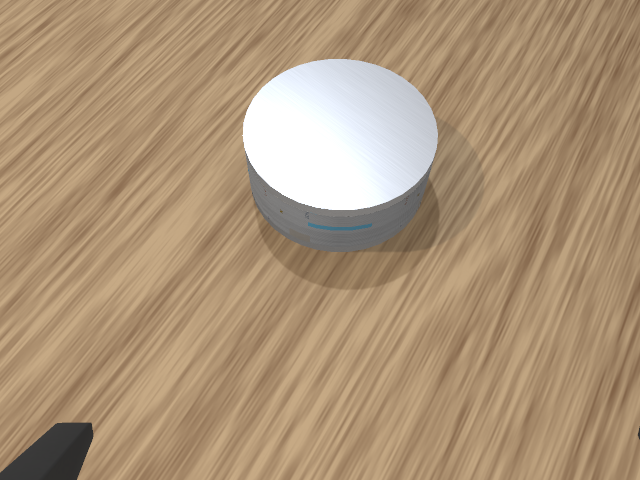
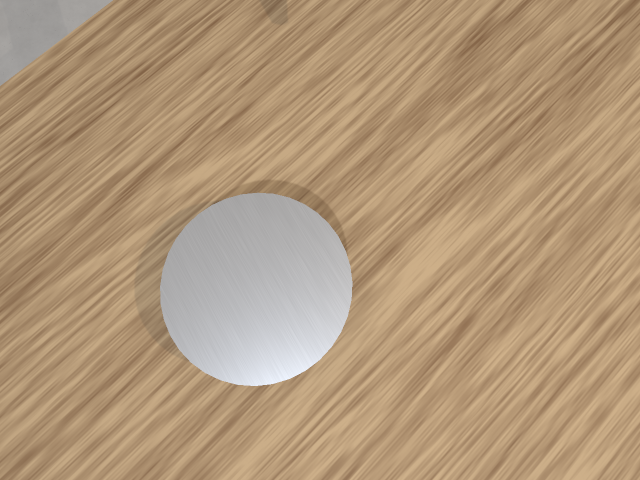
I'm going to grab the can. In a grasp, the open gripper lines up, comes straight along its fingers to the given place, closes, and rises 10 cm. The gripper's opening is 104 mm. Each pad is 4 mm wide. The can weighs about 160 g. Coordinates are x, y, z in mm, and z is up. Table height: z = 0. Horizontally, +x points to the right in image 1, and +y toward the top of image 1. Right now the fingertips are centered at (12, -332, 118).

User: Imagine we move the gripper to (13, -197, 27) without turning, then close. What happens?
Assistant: It's held firmly, and lifts cleanly.

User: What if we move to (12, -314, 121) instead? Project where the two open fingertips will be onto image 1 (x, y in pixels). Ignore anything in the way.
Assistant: (105, 333) and (621, 333)

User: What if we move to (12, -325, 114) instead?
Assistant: (104, 399) and (621, 399)
